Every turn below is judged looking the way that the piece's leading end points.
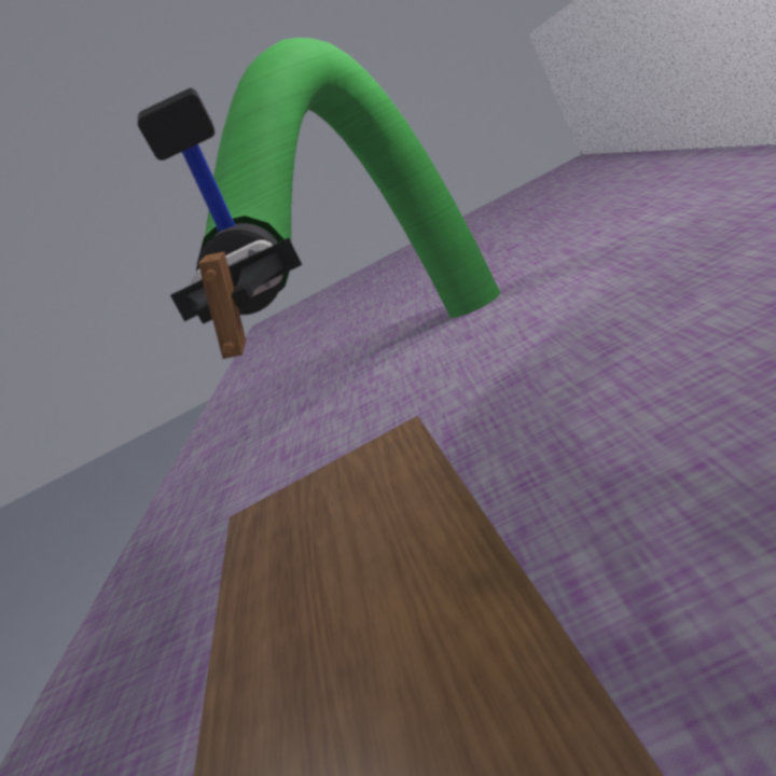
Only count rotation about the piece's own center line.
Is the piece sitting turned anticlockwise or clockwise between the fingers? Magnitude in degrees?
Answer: 14° anticlockwise
